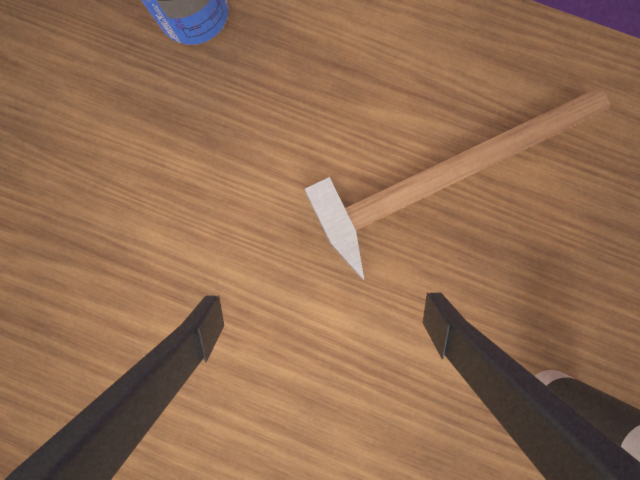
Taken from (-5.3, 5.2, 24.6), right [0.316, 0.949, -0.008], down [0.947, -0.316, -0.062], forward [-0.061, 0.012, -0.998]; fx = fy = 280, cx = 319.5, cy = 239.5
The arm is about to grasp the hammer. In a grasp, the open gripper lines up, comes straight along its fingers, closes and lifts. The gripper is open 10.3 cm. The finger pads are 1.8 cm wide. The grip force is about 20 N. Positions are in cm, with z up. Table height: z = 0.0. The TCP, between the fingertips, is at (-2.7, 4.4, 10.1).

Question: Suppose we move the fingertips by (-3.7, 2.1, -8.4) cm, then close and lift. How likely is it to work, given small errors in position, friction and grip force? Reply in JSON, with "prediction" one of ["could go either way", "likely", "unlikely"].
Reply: {"prediction": "could go either way"}
